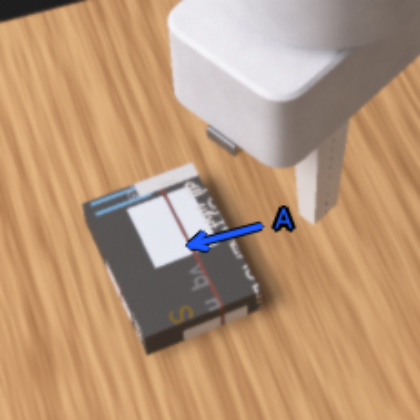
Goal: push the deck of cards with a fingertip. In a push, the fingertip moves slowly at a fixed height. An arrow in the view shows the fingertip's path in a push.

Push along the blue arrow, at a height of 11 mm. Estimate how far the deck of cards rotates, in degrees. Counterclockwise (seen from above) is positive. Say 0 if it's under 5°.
0
